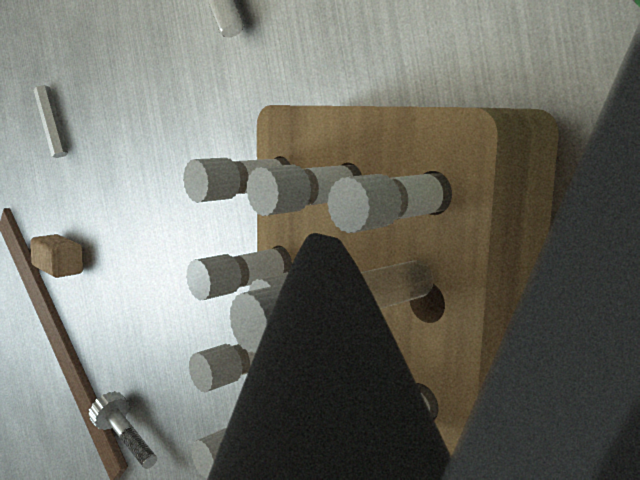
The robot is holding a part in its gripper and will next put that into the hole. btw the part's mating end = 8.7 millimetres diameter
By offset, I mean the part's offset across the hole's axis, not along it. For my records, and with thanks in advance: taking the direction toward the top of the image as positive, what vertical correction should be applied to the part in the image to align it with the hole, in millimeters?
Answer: -6 mm

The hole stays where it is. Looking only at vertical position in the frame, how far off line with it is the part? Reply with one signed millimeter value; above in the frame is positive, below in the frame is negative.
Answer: +6 mm
